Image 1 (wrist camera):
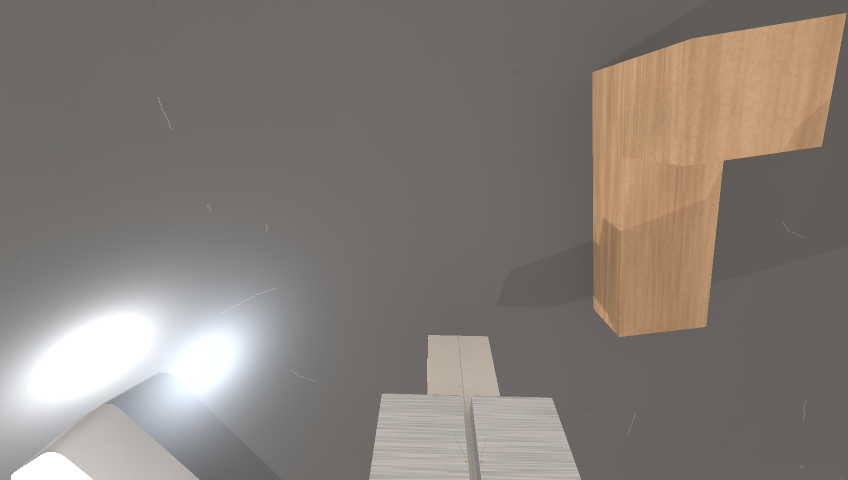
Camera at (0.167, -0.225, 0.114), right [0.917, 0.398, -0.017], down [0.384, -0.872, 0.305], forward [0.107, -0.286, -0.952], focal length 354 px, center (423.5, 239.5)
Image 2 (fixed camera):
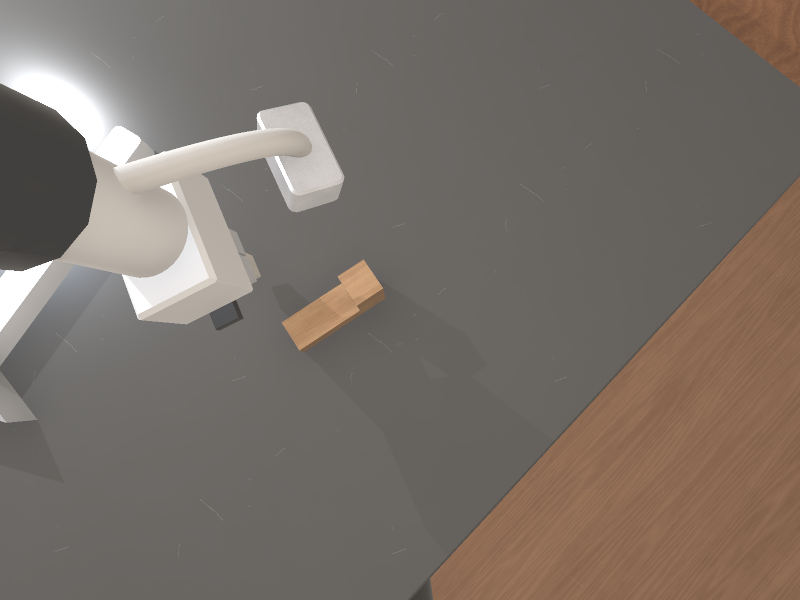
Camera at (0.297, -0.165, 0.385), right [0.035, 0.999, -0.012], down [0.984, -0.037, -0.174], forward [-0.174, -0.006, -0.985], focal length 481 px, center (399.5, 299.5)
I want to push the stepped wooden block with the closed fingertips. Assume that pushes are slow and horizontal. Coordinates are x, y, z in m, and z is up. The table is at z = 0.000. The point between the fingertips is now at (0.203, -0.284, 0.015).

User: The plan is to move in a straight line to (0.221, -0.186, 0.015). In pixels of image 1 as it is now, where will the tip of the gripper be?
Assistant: (689, 66)

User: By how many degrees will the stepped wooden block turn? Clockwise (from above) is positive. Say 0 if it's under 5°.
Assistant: 29

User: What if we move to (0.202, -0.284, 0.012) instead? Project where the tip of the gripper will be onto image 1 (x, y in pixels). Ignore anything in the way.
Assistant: (454, 340)

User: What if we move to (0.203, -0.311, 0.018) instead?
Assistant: (423, 414)

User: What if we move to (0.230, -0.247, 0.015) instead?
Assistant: (590, 282)

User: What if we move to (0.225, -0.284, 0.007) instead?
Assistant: (513, 355)
